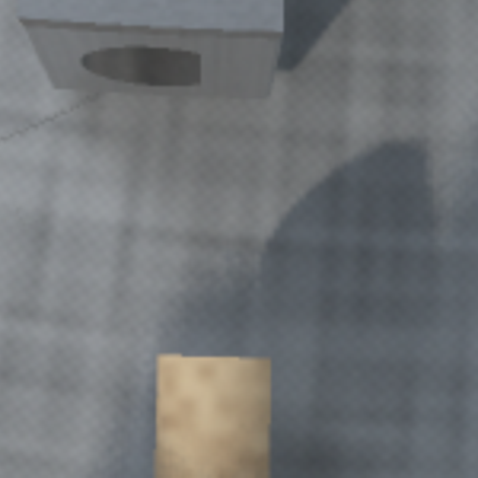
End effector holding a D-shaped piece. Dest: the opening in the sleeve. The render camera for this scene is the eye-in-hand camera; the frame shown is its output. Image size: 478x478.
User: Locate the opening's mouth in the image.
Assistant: (154,67)
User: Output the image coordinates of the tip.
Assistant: (228,358)
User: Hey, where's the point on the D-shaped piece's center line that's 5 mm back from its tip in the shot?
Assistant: (226,434)
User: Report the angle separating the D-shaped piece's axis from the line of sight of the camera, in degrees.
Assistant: 89
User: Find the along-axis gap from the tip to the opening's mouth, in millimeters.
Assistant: 19
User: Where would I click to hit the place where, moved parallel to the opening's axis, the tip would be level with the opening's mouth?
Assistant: (233,75)
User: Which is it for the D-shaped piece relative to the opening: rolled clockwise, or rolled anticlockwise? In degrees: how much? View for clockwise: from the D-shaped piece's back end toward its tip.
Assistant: 0°
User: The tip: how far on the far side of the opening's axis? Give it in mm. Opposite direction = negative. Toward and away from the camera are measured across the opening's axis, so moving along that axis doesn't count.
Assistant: 1
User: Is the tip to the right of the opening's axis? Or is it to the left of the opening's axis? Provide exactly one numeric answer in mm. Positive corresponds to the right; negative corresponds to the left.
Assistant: 5
